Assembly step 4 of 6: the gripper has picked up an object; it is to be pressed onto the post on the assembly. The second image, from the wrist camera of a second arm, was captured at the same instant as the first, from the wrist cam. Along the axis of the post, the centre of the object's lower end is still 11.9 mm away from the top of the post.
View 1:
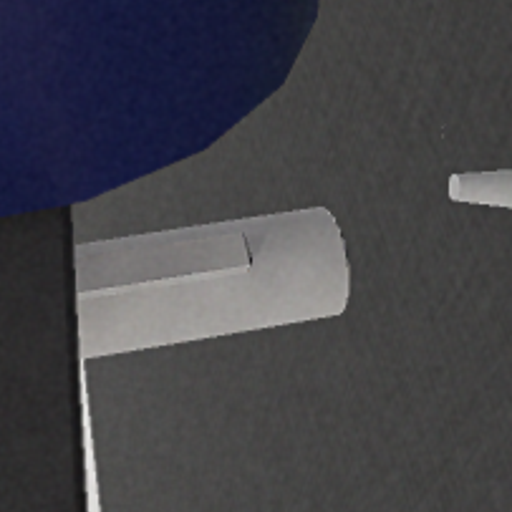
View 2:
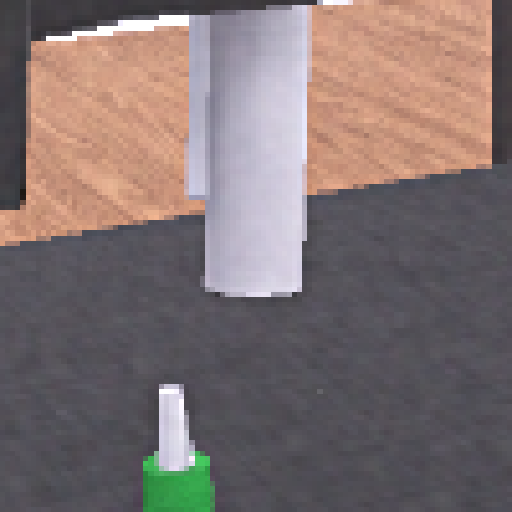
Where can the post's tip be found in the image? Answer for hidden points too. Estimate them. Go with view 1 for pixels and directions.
[454, 187]
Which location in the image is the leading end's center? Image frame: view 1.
[331, 260]
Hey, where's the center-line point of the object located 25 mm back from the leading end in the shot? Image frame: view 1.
[124, 294]
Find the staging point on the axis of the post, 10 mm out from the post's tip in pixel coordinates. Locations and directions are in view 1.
[373, 185]
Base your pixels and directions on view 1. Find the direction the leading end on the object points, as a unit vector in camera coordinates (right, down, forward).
[0.98, -0.16, 0.11]
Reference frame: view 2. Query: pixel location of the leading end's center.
[252, 288]
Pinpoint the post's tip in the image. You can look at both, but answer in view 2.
[170, 390]
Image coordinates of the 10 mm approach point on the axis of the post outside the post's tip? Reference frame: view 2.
[165, 317]
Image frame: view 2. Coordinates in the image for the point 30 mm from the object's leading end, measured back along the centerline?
[258, 52]
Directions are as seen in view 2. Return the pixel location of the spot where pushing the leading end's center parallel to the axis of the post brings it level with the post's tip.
[256, 373]
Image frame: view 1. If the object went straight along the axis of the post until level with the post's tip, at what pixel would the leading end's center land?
[422, 260]
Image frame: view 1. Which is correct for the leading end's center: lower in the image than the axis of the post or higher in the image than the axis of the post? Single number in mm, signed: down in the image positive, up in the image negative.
+8.6
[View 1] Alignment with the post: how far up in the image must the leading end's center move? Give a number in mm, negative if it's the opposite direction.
+8.6
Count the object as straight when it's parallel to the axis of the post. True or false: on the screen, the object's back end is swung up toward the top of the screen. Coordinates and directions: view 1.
False
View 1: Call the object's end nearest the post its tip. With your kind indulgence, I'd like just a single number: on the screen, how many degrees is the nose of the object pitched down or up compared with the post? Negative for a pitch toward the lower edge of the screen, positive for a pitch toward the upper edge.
+8.5°
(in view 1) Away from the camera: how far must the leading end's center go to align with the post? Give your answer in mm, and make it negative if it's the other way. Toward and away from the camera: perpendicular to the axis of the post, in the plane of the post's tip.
-8.8
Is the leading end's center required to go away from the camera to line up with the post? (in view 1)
no
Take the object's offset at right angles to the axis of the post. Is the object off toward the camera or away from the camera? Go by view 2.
away from the camera
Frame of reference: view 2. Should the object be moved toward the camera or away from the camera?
toward the camera
